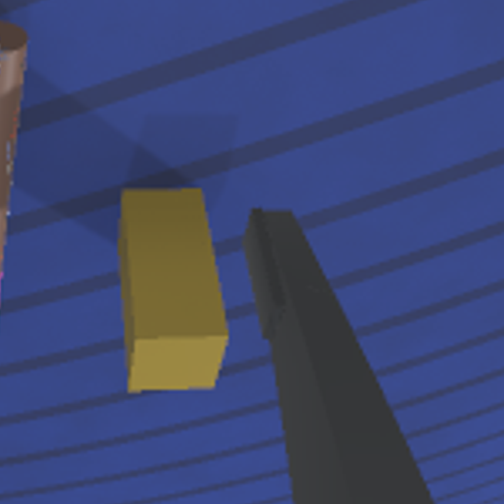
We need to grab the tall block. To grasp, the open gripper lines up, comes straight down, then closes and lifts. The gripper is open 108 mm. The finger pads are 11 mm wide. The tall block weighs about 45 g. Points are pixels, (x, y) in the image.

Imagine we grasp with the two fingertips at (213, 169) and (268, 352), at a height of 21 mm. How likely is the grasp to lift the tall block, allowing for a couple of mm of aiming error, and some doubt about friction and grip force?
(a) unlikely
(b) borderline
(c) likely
a
